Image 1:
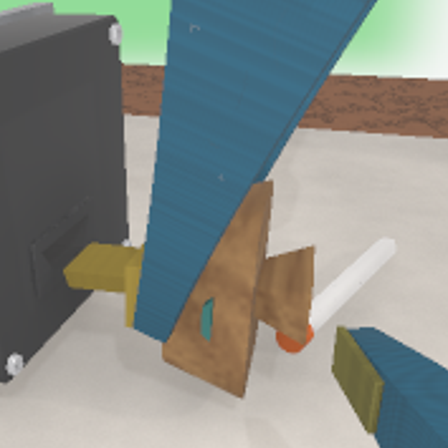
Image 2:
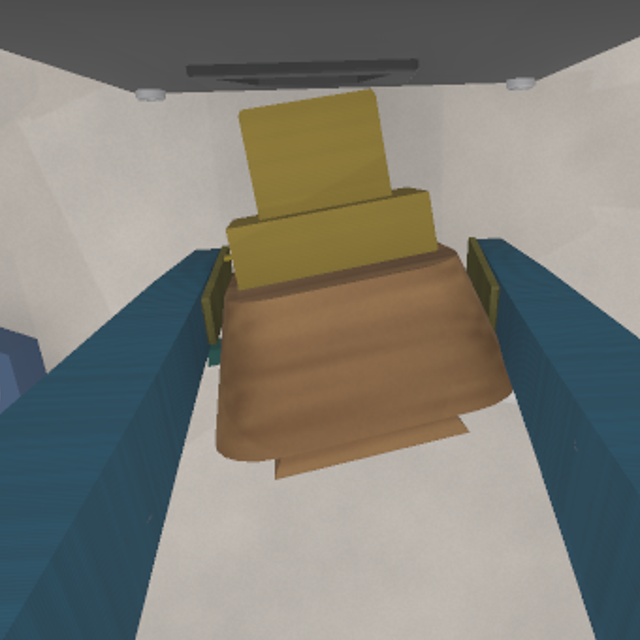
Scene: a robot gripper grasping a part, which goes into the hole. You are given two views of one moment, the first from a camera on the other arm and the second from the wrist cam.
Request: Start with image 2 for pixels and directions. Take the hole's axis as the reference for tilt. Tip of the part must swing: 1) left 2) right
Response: 2

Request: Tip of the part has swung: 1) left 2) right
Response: 1

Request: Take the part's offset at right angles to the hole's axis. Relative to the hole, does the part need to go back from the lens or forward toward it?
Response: Forward toward the lens, 7 mm.

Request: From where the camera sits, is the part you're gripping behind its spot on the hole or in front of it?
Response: Behind

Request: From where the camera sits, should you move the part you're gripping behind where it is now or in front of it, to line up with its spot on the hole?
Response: In front
